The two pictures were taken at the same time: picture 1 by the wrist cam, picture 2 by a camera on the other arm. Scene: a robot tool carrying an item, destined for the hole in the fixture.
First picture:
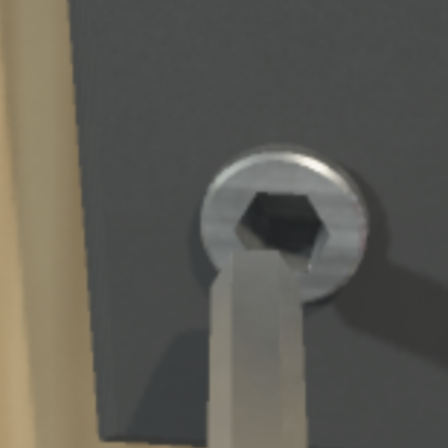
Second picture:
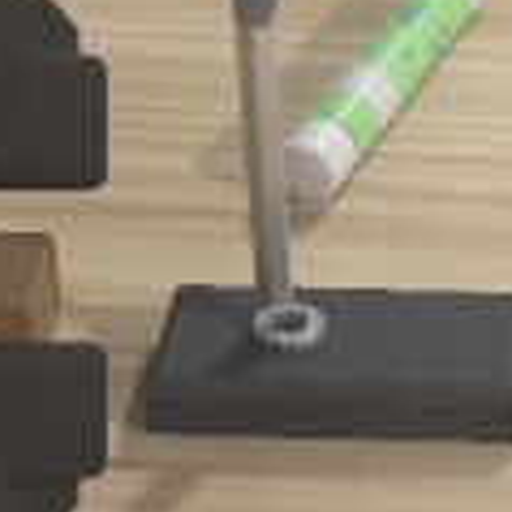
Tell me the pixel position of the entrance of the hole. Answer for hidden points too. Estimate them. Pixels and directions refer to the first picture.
[282, 232]
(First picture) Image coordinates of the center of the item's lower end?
[256, 283]
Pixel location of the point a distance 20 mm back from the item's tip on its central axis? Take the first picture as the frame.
[257, 440]
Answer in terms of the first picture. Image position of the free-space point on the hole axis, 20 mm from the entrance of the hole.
[237, 383]
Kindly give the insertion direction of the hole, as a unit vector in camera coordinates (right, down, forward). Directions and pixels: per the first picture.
[0.12, -0.62, 0.77]
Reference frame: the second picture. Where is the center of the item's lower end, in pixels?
[275, 297]
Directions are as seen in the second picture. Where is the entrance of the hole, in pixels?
[288, 321]
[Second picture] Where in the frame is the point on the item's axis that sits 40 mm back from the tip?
[259, 82]
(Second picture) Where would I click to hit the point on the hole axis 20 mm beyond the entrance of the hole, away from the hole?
[282, 208]
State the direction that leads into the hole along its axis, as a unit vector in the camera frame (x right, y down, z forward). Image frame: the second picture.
[-0.04, 0.85, 0.52]
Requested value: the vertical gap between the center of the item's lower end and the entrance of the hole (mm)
3.6 mm
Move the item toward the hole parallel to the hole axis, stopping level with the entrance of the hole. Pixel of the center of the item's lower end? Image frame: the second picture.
[276, 316]
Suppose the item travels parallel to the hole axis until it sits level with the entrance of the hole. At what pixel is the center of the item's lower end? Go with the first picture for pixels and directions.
[263, 258]
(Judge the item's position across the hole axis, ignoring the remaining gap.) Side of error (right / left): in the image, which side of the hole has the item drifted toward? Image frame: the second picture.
Left
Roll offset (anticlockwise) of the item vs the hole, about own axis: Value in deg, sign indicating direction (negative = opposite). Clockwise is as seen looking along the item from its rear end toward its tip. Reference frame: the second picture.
0.7
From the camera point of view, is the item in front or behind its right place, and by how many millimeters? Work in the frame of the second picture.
Behind, 1.6 mm
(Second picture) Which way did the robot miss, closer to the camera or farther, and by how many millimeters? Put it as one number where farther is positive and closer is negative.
+1.6 mm
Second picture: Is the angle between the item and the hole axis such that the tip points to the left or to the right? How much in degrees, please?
right, 0.9°
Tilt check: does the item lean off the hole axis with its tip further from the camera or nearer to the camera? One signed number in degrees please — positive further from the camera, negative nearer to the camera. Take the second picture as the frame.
8.5
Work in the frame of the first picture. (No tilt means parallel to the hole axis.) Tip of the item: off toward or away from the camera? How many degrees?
Away, 2.7°
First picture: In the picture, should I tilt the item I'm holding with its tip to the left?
No
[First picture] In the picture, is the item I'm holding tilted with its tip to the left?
Yes
